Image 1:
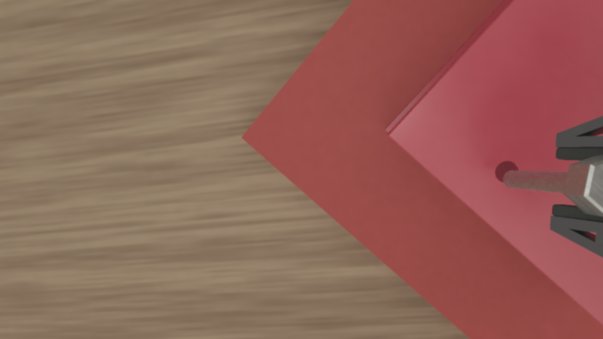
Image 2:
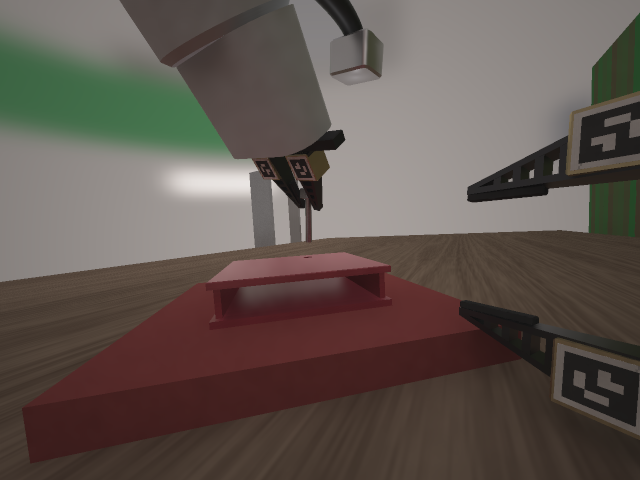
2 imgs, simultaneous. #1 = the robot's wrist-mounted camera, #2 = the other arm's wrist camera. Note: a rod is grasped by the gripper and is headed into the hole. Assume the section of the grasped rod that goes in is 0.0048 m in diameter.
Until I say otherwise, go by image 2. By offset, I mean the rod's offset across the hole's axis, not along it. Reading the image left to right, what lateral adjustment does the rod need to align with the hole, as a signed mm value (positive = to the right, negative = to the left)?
-1.5 mm
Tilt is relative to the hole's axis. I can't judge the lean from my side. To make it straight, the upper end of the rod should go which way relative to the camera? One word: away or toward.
away
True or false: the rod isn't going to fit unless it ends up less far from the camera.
True
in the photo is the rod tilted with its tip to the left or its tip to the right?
left
